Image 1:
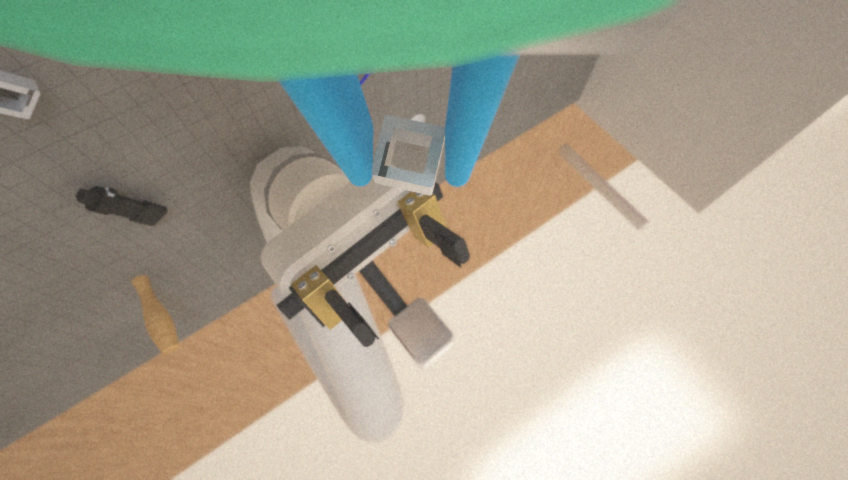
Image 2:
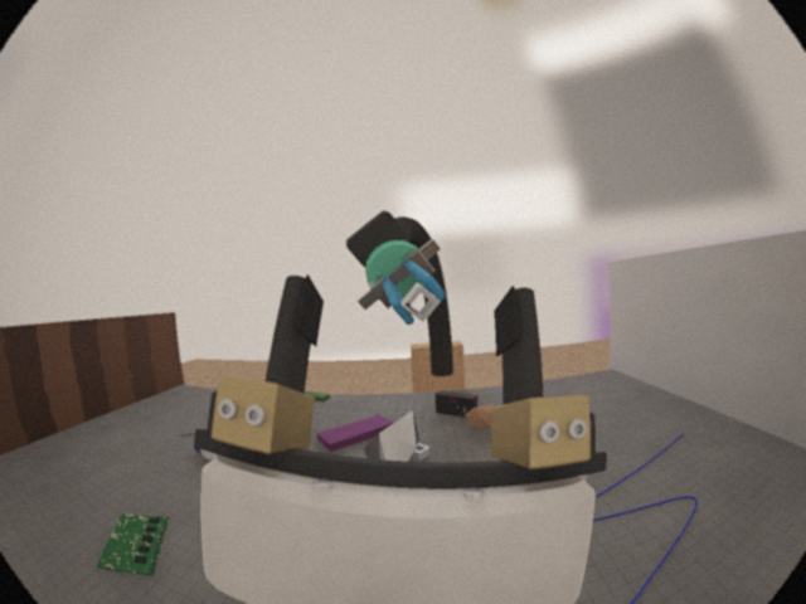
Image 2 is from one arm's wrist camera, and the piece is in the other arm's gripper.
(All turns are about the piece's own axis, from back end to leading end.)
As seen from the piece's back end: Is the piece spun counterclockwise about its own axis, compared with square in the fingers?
No
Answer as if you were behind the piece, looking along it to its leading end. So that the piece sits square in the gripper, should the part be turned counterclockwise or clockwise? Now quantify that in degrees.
13° counterclockwise
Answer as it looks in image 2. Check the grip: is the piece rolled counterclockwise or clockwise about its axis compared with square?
Counterclockwise
